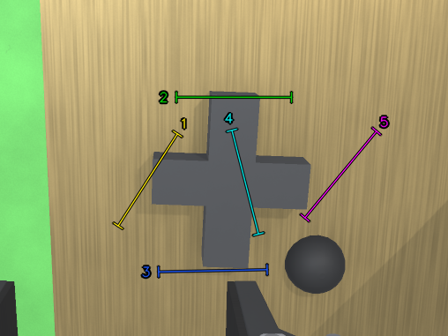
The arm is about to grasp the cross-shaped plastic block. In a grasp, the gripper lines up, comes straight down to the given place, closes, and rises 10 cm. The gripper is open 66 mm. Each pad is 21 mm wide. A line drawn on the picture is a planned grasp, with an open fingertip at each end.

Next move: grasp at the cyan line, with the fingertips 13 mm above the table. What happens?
A finger hits the cross-shaped plastic block on the way in.
